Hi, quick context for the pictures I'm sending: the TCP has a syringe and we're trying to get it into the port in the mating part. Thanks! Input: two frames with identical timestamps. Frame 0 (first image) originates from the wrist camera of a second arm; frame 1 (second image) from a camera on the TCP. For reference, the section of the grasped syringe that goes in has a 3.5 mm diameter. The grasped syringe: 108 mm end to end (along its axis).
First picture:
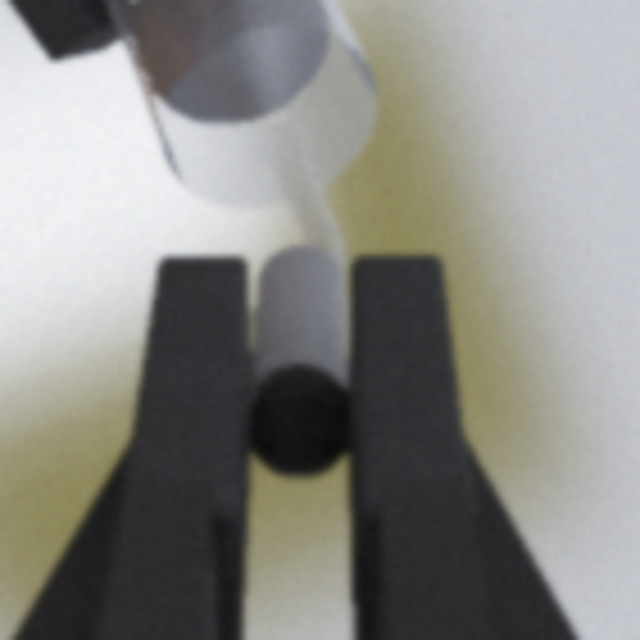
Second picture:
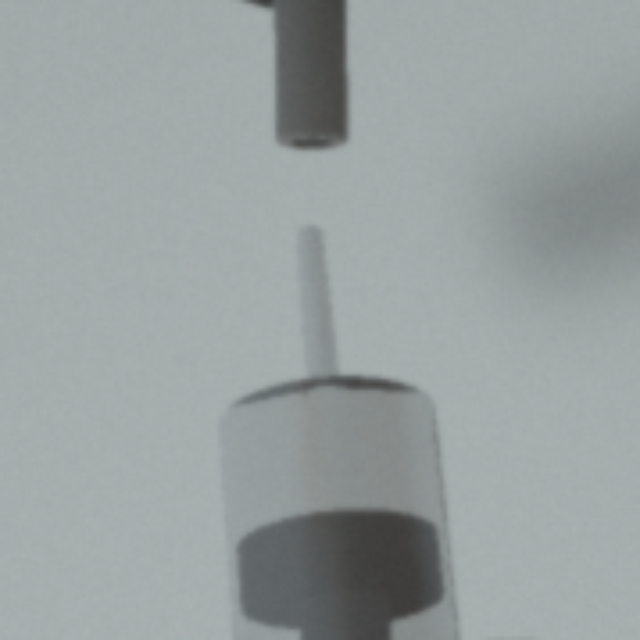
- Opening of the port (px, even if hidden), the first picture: [301, 282]
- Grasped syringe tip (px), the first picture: [332, 261]
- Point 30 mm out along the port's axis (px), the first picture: [302, 134]
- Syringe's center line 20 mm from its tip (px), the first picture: [273, 128]
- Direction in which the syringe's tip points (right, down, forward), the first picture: [0.26, 0.66, -0.70]
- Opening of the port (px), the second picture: [312, 143]
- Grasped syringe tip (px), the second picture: [309, 232]
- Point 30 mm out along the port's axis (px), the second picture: [315, 433]
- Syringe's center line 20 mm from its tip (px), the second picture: [325, 407]
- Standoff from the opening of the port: 8.8 mm
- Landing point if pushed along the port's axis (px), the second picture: [308, 151]
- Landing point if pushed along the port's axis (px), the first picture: [333, 310]
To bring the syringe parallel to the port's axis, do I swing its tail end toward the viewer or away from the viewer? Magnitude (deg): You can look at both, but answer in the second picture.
20° away
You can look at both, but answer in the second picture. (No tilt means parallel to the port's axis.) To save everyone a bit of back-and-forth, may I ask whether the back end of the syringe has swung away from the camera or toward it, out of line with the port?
Toward
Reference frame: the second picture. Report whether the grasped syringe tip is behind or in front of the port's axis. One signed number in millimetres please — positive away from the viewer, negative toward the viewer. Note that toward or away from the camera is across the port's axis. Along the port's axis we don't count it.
3.8
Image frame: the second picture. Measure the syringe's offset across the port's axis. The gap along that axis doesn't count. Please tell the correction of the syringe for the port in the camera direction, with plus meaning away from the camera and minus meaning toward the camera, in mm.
-3.8 mm
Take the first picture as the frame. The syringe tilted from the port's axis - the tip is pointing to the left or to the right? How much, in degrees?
16° right
